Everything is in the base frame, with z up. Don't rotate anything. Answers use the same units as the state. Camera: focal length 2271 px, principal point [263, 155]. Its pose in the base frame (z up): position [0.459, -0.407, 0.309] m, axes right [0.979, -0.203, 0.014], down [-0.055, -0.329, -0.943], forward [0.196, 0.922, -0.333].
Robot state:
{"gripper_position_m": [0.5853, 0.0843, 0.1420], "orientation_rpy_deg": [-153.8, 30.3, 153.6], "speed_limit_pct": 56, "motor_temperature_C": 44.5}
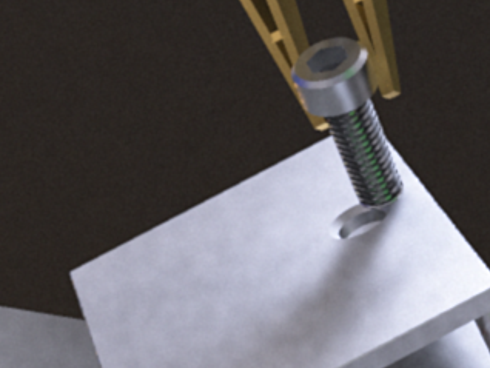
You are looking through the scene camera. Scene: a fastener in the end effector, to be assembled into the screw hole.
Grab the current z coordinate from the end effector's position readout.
0.1420 m

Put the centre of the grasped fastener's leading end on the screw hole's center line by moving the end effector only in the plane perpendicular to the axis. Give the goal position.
[0.5784, 0.0805, 0.1386]

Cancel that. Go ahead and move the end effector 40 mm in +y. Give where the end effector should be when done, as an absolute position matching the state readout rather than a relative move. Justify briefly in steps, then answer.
Now at [0.5853, 0.0843, 0.1420]
Move by [0.0000, 0.0400, 0.0000]
x: 0.5853 + 0.0000 = 0.5853
y: 0.0843 + 0.0400 = 0.1243
z: 0.1420 + 0.0000 = 0.1420
=> [0.5853, 0.1243, 0.1420]
